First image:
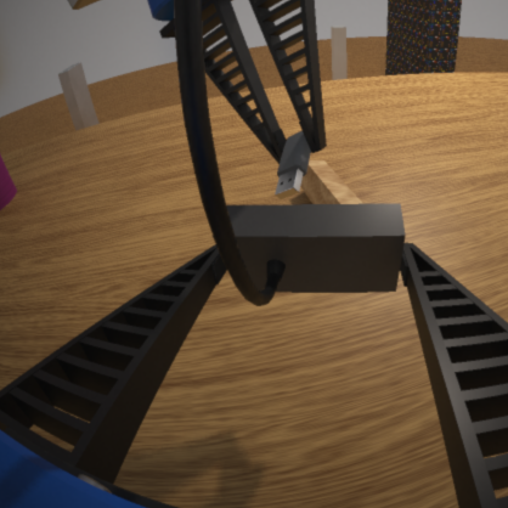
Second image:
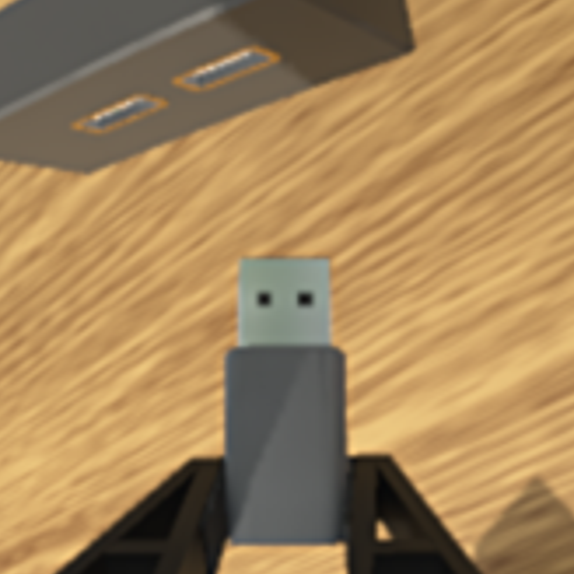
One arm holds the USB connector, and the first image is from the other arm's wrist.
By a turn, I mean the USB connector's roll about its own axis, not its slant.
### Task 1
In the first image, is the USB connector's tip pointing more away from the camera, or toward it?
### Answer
toward
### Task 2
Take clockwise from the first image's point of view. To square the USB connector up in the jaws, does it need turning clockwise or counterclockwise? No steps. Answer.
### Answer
clockwise
